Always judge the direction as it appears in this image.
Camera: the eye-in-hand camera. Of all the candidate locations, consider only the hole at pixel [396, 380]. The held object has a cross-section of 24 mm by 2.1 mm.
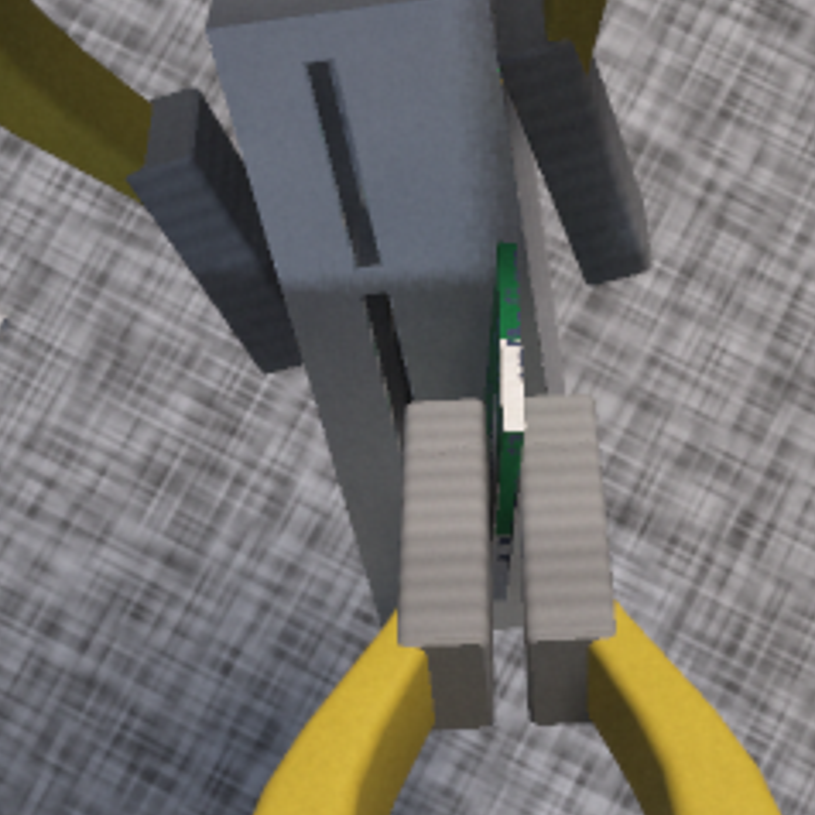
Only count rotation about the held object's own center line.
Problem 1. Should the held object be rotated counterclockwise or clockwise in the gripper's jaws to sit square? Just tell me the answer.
Counterclockwise
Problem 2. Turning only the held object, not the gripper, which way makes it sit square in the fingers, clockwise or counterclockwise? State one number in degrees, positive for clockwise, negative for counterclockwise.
-7
